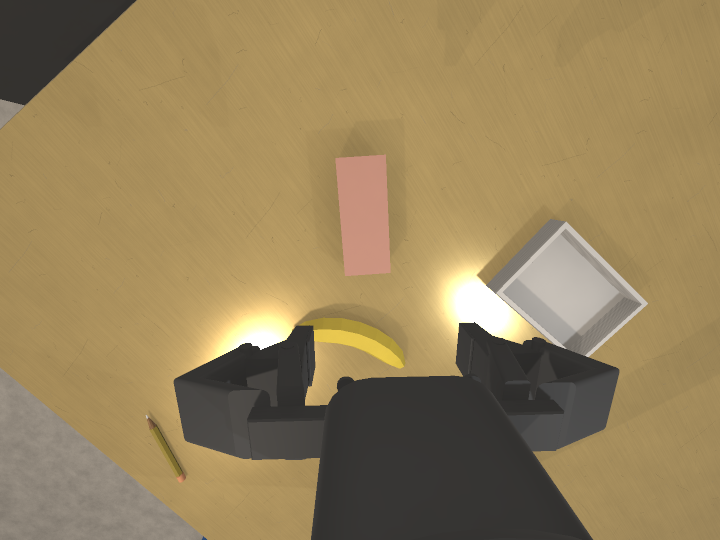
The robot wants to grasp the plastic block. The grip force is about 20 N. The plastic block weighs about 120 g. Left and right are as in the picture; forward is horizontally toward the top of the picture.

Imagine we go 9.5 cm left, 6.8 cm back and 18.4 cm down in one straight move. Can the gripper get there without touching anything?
No.
